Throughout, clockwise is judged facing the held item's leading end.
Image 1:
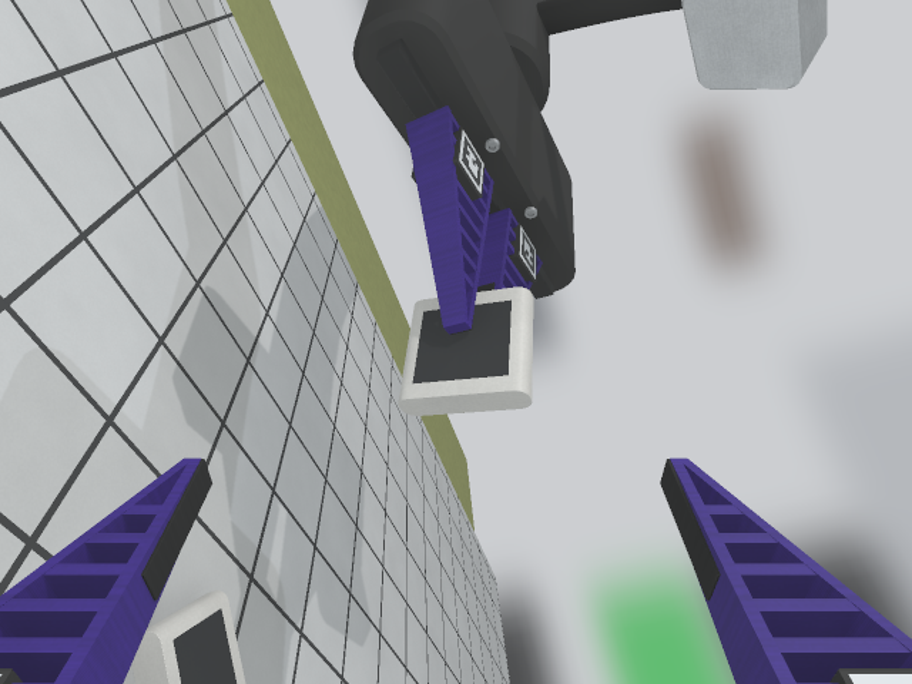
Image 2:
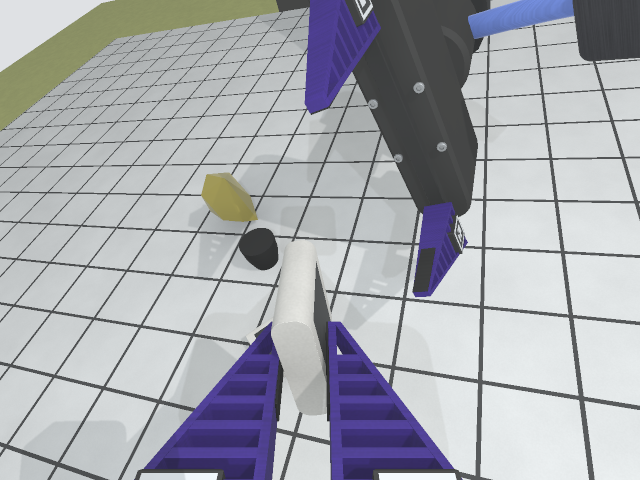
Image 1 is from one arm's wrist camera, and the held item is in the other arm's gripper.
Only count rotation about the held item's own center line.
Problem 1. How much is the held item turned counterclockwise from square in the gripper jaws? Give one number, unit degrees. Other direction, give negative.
-11
